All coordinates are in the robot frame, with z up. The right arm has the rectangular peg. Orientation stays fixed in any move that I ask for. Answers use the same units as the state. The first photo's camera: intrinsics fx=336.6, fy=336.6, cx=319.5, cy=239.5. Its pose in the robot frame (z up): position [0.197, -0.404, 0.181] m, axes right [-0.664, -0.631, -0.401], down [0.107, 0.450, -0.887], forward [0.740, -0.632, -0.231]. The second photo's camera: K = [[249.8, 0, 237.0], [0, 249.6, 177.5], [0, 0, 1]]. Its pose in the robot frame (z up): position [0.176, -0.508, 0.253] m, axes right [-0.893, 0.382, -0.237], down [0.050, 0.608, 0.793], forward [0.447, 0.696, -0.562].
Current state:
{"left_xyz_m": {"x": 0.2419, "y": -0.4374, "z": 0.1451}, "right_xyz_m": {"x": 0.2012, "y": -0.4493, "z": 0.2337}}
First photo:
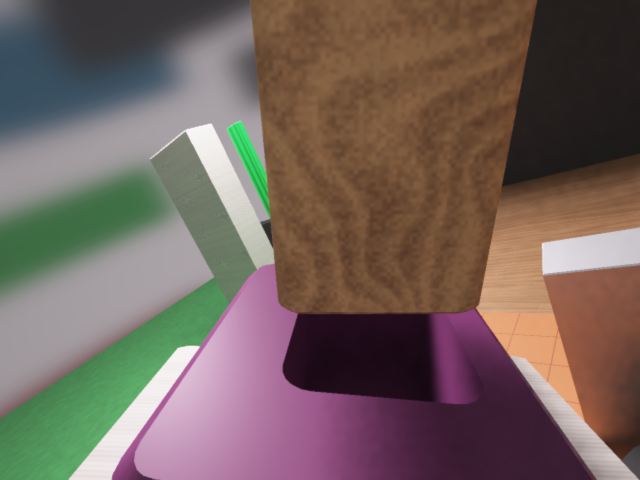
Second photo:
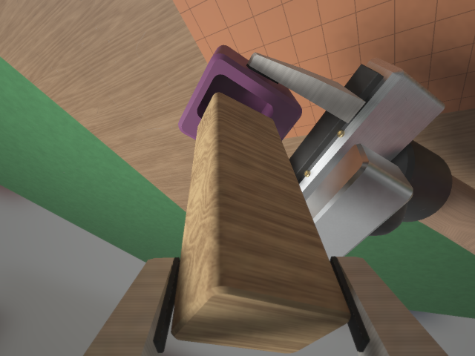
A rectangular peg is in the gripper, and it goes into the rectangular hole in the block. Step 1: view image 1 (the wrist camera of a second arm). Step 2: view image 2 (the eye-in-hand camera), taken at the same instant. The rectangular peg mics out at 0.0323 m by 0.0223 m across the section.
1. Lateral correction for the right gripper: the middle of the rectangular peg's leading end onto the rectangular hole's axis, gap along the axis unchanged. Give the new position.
{"x": 0.2007, "y": -0.4518, "z": 0.2328}
